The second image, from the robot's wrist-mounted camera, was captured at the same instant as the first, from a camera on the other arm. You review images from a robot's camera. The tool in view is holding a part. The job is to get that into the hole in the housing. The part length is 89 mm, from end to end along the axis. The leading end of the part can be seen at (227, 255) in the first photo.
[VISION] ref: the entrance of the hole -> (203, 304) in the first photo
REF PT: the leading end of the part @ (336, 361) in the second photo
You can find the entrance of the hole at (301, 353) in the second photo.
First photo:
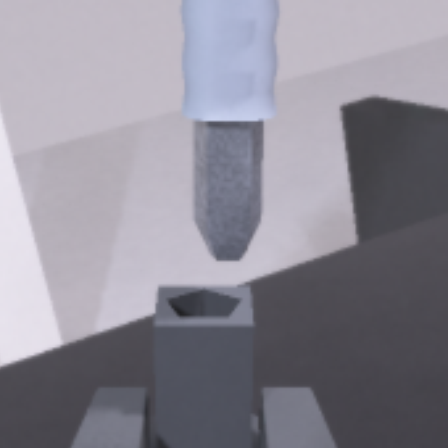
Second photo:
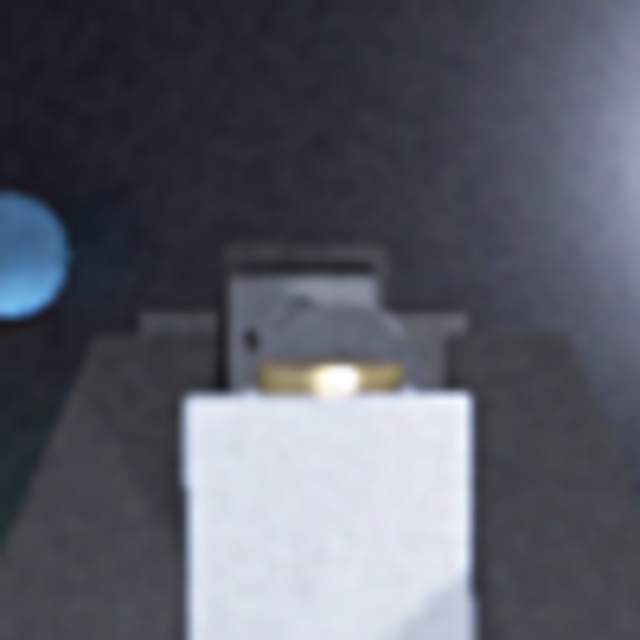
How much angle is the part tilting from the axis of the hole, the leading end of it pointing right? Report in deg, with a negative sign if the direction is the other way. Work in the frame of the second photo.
0
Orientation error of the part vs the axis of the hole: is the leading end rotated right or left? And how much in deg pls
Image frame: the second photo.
0°
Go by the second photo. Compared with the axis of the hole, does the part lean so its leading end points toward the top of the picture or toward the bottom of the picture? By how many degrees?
0°
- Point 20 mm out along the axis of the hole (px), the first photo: (203, 150)
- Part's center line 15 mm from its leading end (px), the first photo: (228, 137)
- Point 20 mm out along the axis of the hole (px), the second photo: (297, 380)
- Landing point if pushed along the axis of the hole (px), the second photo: (337, 353)
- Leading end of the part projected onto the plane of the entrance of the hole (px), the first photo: (227, 304)
